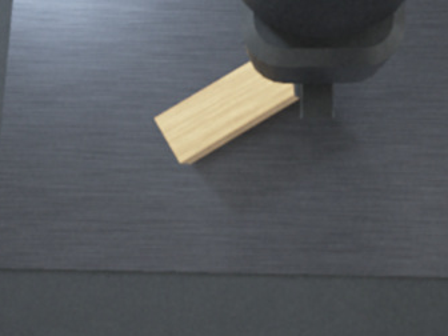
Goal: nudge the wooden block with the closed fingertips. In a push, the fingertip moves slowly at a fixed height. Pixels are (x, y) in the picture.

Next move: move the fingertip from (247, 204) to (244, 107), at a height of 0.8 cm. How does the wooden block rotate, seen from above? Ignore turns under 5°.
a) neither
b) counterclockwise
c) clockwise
b
